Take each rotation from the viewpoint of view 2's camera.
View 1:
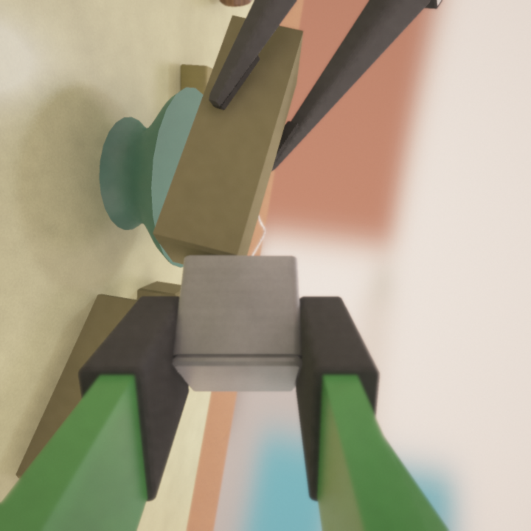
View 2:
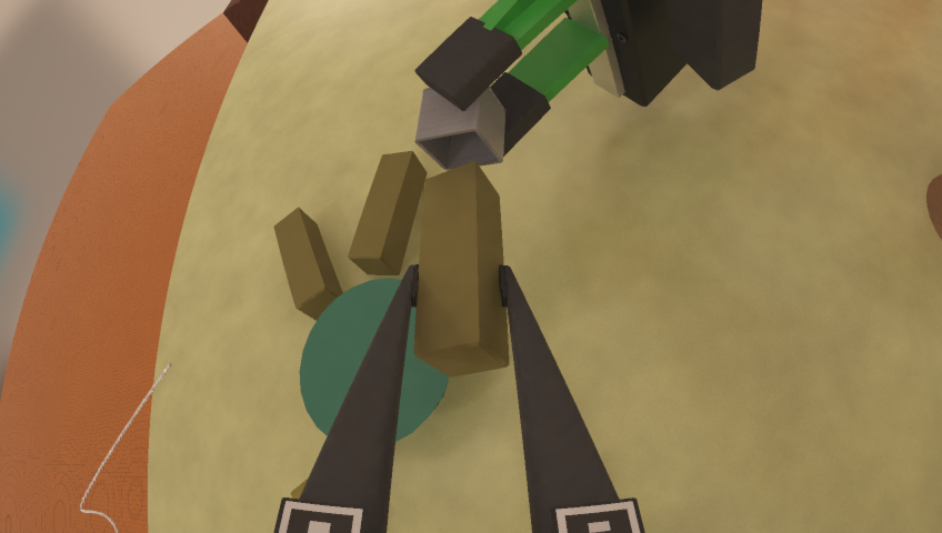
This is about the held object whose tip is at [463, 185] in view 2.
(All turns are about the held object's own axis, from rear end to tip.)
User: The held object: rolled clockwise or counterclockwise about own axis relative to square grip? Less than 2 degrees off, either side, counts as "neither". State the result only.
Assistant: Counterclockwise
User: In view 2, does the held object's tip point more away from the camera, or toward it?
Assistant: Away
